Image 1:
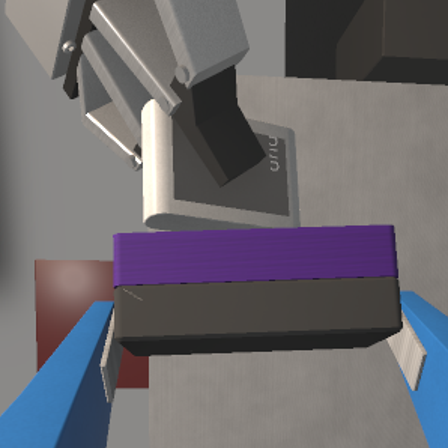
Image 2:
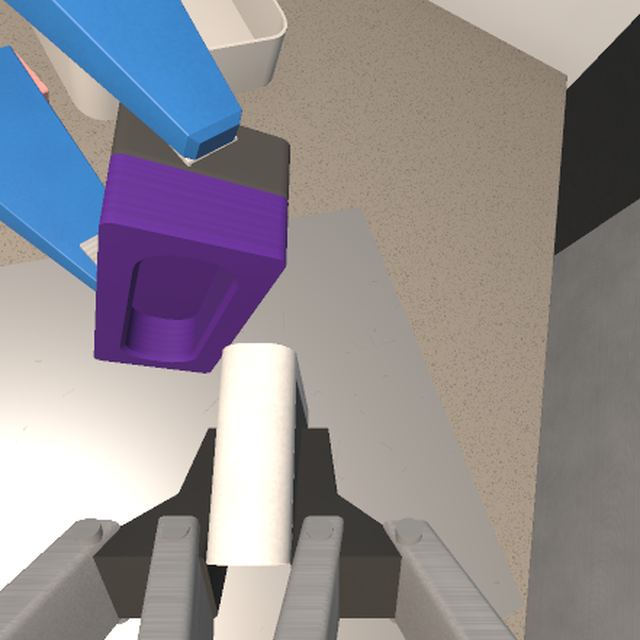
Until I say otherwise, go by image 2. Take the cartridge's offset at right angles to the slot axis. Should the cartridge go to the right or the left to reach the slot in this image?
The left
